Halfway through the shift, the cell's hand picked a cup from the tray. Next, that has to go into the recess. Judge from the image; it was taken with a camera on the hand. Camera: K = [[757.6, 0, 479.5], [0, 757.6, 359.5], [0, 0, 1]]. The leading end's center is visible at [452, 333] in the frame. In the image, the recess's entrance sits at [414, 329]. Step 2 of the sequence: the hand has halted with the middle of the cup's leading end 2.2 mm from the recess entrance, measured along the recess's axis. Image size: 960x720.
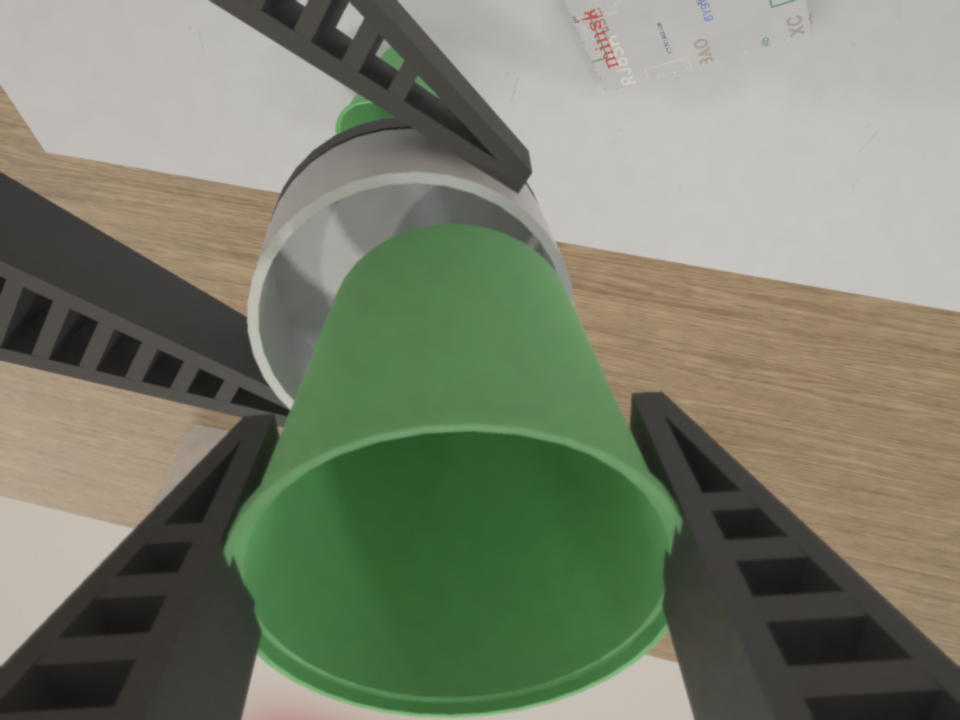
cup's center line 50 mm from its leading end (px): [458, 528]
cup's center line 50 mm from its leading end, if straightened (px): [478, 512]
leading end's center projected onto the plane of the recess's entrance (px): [451, 327]

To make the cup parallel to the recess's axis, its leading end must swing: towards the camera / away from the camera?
away

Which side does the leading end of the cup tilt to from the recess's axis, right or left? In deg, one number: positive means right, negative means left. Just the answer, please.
+4
